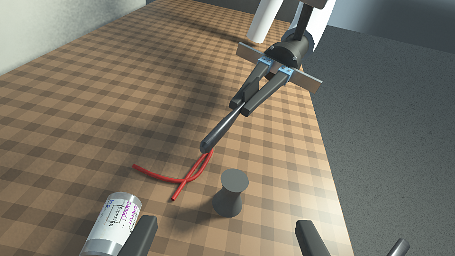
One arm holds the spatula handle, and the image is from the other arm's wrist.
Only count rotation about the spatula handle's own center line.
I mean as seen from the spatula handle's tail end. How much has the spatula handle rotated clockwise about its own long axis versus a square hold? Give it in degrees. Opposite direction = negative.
19.9
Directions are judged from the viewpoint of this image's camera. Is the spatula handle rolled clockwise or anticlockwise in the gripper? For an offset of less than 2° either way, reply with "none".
anticlockwise
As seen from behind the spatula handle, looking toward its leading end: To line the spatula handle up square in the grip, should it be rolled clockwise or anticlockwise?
anticlockwise
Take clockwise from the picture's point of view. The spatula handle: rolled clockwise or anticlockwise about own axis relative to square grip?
anticlockwise
